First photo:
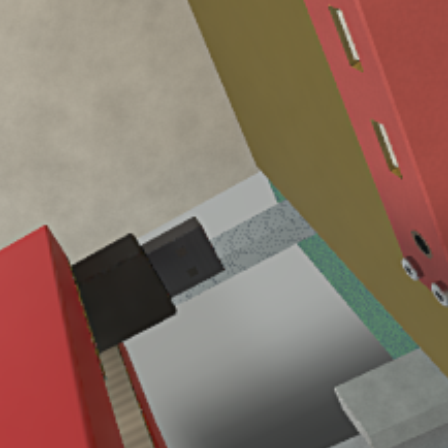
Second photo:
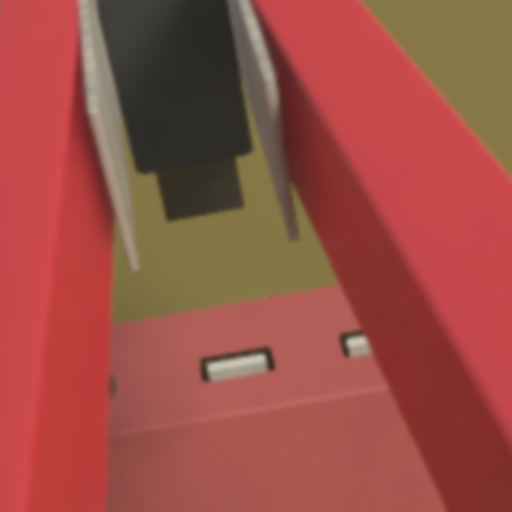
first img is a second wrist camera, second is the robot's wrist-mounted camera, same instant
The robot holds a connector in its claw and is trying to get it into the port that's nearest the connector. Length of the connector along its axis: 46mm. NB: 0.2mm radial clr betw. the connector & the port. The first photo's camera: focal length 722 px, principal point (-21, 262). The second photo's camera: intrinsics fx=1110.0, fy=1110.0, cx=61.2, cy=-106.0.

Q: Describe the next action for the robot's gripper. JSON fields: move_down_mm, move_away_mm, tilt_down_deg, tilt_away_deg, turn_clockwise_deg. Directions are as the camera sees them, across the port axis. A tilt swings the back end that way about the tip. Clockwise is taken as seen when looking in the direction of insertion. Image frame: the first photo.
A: {"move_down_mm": 0.0, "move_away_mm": 0.0, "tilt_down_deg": 0, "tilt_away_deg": 0, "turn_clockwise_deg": 0}
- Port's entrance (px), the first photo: (386, 149)
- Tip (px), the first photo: (210, 243)
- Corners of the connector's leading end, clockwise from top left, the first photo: (194, 215), (201, 224), (225, 270), (218, 260)
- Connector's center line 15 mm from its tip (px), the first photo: (142, 279)
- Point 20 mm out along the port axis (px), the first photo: (285, 202)
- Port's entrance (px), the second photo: (236, 364)
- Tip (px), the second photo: (203, 205)
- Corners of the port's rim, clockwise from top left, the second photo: (197, 358), (270, 345), (276, 370), (202, 383)
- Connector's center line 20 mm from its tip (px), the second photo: (182, 103)
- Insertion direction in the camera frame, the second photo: [0.21, 0.86, 0.46]
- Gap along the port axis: 35.9 mm
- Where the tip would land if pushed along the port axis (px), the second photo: (236, 364)
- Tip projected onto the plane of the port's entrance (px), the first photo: (386, 149)
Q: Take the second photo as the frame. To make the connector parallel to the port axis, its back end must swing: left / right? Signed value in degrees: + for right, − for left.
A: 0
